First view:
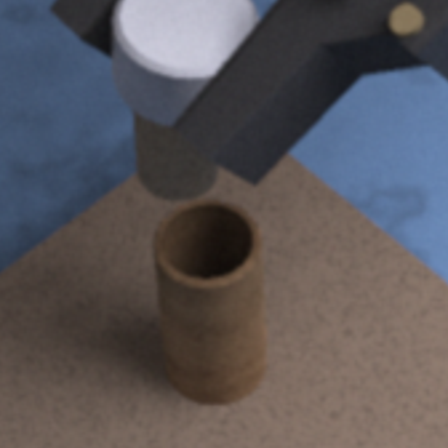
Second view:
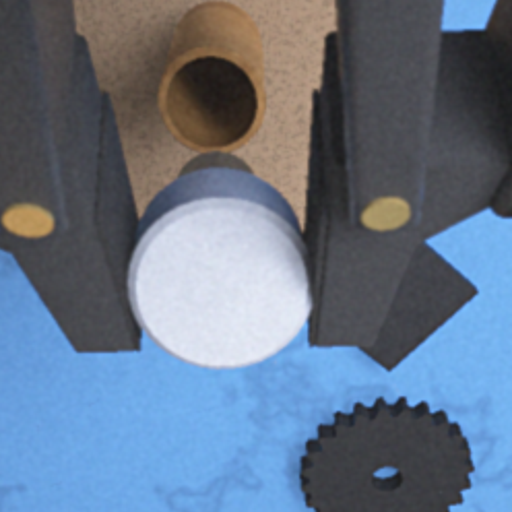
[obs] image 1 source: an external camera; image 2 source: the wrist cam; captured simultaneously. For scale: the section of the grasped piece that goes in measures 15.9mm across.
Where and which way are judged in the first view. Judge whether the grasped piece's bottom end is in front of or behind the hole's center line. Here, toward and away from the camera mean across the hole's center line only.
In front

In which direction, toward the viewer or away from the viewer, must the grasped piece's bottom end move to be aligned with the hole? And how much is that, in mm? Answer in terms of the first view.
Away, 4.5 mm

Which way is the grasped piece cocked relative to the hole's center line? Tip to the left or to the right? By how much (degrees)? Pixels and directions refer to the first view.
Left, 5°

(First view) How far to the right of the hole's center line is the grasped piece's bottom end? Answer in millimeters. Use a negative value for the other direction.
-4.1

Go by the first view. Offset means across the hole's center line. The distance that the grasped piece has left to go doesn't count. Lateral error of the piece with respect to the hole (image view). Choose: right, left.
Left
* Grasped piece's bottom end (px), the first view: [177, 169]
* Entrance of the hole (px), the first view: [207, 241]
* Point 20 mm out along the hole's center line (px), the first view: [202, 172]
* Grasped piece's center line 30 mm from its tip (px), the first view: [185, 49]
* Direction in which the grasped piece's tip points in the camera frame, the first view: [-0.11, 0.62, 0.78]
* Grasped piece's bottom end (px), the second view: [216, 193]
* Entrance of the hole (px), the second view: [212, 103]
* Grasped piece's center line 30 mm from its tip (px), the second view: [221, 267]
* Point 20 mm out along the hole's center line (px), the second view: [208, 141]
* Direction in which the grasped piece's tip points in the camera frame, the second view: [-0.09, -0.50, 0.86]
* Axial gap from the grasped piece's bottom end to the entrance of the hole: 27.0 mm
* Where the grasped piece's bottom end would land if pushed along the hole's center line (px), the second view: [220, 136]
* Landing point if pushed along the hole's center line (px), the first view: [185, 264]
